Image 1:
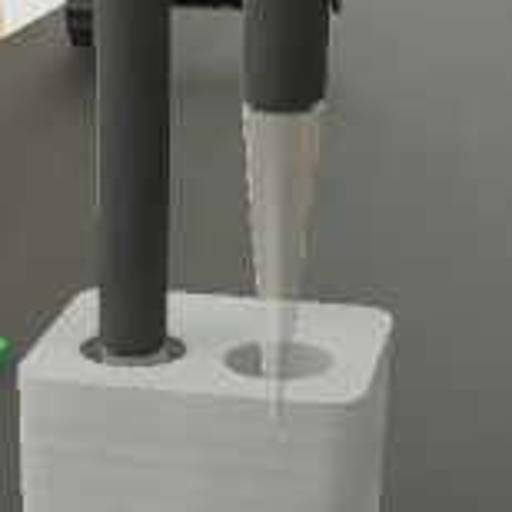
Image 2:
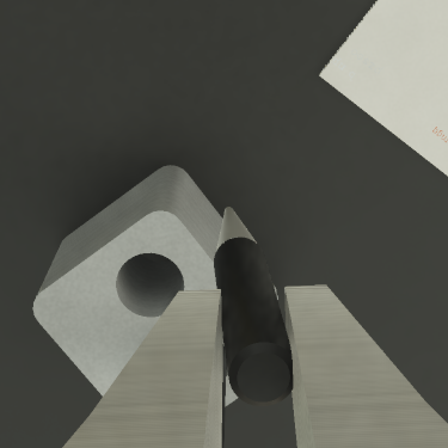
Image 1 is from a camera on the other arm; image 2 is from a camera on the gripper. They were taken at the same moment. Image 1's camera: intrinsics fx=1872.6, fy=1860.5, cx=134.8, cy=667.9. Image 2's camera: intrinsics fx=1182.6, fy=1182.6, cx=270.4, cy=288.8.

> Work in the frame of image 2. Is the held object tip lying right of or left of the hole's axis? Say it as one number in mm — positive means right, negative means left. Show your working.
Tip at x=228, y=210, hole at x=150, y=285
Gap along the axis ≈ 1.4 mm
Pushed straight in, it lands at x=228, y=208
Its miss has a component of 68.6 px right
Scale that way ≈ 5.1 px/mm
Offset = 68.6 / 5.1 = 13.5 mm
So: 13.5
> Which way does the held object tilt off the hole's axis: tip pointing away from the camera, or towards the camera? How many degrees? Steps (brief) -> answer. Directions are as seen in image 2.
If it were straight, the held object would be seen about 16° from end-on
It's seen about 14° from end-on
Its back end leans 16 - 14 = 2° towards the camera, so its tip points away from the camera
So: 2° away
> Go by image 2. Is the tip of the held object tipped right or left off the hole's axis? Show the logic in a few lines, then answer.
Tip at x=228, y=210
50 mm back along its center line: x=244, y=287
If it were straight, that would be at x=226, y=300
The difference has a component of 16.4 px right
At about 6.52 px/mm, that's 16.4 / 6.52 = 2.5 mm
Its back end leans asin(2.5 / 50) = 3° that way, so its tip points left
So: left
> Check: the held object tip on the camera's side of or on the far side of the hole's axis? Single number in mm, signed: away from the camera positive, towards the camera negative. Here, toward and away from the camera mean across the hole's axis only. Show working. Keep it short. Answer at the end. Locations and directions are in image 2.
Image 2: tip at x=228, y=210, hole at x=150, y=285
Image 1: tip at x=274, y=417, hole at x=277, y=360
Let g be the gap along the axis, d the offset away from image 2's camera, and s the offset to the right in image 2
s ≈ 13.4 mm
In image 2 it looks -17.2 mm out along the axis: 0.34 g + 0.94 d - 0.08 s = -17.2
In image 1 it looks -6.3 mm out along the axis: 0.94 g + 0.27 d - 0.21 s = -6.3
Solving: g = 1.4 mm, d = -17.6 mm
So: -17.6
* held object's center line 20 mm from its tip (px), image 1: x=279, y=245
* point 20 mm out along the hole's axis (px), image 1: x=284, y=197
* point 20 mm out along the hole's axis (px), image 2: x=142, y=322
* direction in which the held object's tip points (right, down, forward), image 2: [-0.08, -0.30, 0.95]
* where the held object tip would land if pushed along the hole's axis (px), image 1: x=274, y=429
